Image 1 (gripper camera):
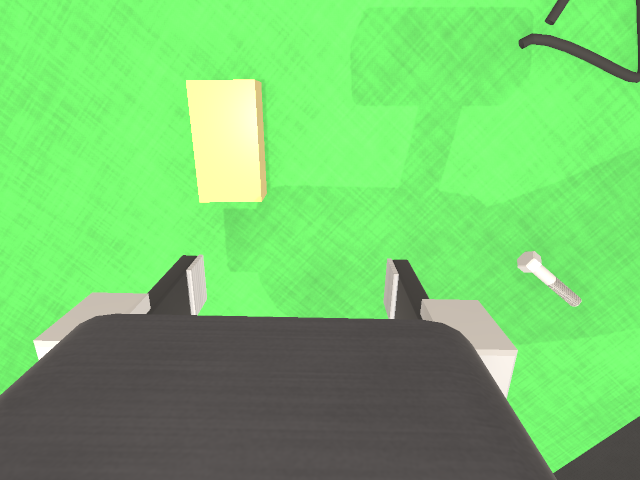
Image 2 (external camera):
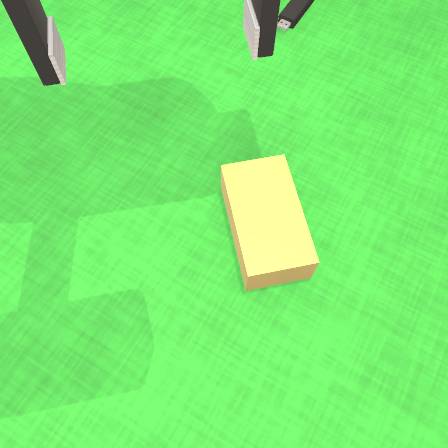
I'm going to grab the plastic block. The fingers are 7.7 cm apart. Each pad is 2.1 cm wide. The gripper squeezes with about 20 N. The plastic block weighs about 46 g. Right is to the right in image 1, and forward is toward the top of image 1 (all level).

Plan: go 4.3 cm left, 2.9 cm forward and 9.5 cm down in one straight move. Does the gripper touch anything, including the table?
Yes
